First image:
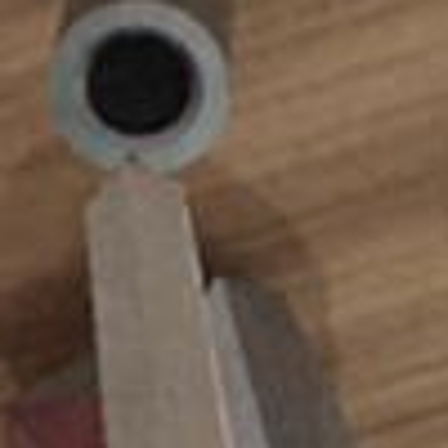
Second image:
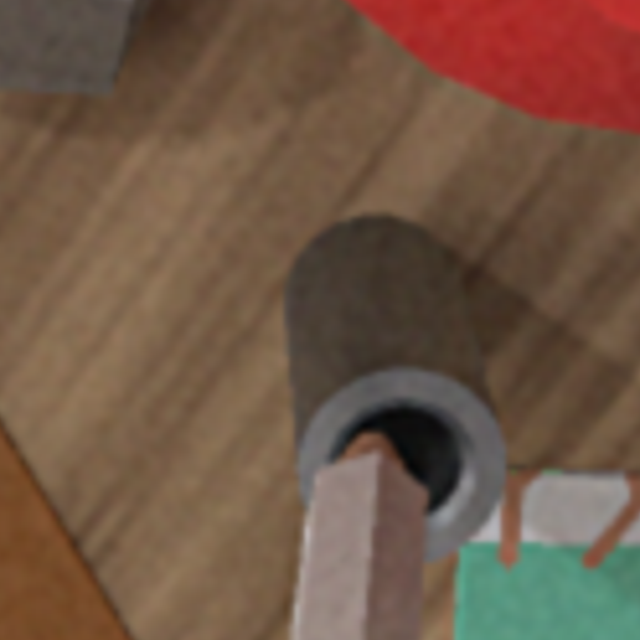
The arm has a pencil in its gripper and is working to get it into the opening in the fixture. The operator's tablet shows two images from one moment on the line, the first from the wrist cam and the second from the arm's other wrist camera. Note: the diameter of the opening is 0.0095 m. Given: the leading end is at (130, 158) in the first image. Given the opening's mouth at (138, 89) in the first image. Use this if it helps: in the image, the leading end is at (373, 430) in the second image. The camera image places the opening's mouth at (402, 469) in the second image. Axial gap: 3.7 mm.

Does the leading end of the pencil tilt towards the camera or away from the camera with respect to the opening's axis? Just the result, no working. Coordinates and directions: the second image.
towards

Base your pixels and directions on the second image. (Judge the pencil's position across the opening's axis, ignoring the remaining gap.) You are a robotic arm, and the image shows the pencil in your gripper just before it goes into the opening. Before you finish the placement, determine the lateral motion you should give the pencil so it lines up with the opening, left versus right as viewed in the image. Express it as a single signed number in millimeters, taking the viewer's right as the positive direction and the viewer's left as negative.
+2 mm

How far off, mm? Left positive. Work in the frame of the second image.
2 mm

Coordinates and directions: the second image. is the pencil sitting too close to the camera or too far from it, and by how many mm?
too close to the camera, 5 mm

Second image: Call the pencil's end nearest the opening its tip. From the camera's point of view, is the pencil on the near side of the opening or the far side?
The near side.
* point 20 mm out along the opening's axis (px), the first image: (126, 166)
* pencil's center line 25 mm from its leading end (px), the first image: (145, 266)
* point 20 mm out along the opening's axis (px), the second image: (418, 566)
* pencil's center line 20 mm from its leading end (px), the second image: (363, 540)
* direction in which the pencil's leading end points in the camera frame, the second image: [0.08, -0.50, 0.86]
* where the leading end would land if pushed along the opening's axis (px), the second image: (370, 414)
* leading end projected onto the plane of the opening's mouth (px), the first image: (132, 144)
